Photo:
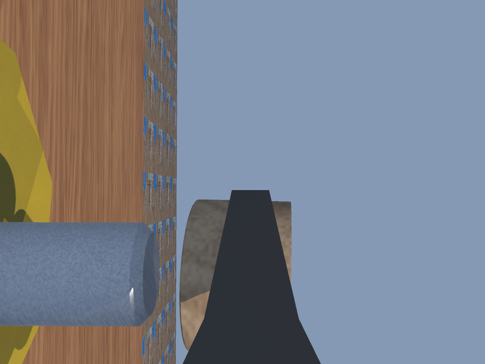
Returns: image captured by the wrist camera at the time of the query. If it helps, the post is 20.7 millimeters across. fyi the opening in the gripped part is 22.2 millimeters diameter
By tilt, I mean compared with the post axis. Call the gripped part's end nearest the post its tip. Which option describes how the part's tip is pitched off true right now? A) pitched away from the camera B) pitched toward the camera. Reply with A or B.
A
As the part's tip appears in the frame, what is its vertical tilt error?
Tip tilted up
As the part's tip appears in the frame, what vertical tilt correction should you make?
Tip tilted down
